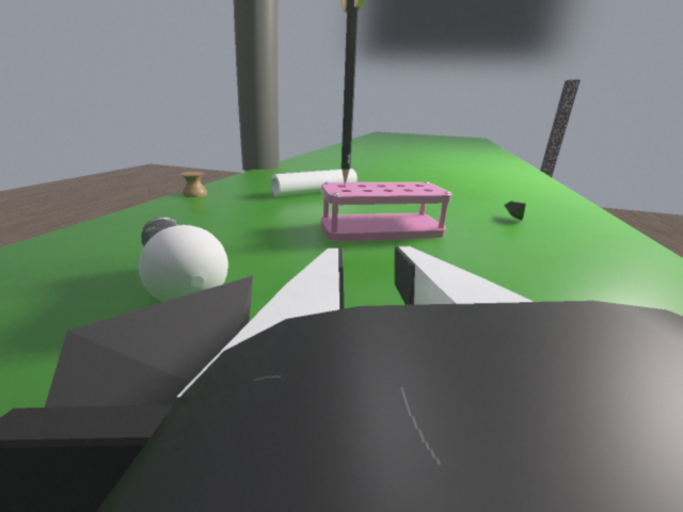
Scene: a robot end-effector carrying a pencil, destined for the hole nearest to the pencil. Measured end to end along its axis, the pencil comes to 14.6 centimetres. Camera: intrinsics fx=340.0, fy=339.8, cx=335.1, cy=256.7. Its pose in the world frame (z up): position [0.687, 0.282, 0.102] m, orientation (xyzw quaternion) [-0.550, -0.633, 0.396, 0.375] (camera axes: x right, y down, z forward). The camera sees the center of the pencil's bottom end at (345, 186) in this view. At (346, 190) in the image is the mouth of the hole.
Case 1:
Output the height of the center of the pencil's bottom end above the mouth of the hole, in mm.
5.0 mm
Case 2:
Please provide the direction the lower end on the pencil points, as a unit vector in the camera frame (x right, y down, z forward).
[-0.03, 0.91, 0.42]
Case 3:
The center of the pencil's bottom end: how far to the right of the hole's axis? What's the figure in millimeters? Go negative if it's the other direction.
-1.1
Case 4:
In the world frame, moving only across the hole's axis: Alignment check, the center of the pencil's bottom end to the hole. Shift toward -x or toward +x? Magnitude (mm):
Unclear from this view: somewhere between 12.0 mm -x and 4.0 mm +x. A closer look or another angle would help.
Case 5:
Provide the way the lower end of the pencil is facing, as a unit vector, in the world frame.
[-0.01, 0.00, -1.00]
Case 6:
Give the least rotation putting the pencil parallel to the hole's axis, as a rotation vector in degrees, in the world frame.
[0, -1, 0]
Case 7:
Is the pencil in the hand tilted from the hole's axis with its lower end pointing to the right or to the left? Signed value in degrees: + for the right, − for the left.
0
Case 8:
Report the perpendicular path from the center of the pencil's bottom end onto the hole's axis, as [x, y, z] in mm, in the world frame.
[-5.3, 0.7, 0.0]
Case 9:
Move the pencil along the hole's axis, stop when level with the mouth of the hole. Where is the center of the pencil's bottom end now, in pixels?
(344, 192)
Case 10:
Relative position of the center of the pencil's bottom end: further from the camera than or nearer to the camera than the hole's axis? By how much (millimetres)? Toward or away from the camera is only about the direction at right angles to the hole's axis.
Hard to tell from this view: probably between 11.0 mm nearer and 5.0 mm further. I'd look again from closer, or from another side.
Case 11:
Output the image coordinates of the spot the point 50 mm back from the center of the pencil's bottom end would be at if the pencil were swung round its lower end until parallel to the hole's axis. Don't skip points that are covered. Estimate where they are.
(348, 120)
